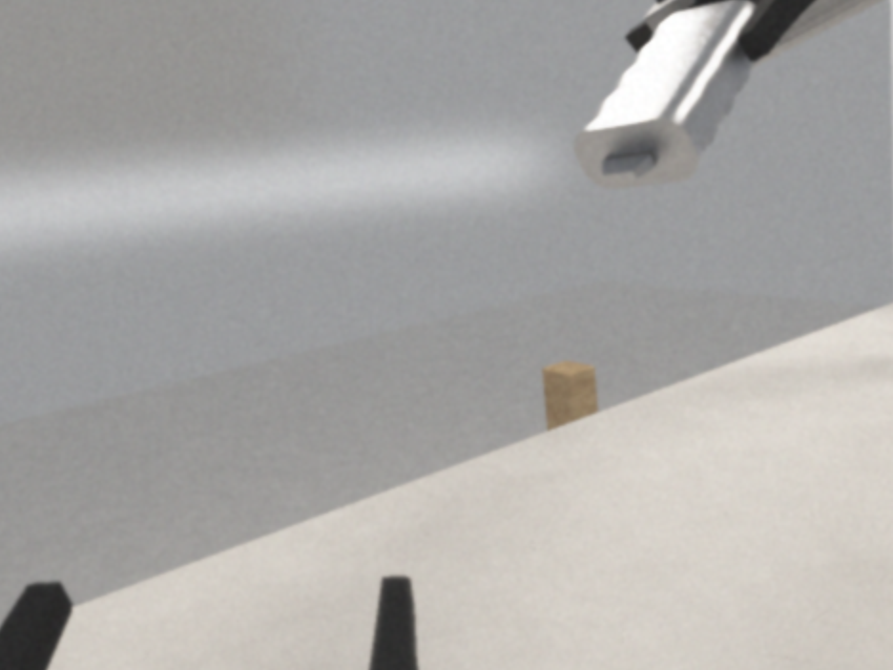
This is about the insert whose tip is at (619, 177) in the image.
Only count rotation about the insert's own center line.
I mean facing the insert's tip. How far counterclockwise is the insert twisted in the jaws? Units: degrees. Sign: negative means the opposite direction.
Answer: -17.4

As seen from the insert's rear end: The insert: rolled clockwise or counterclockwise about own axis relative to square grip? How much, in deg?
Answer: 17.4 deg counterclockwise
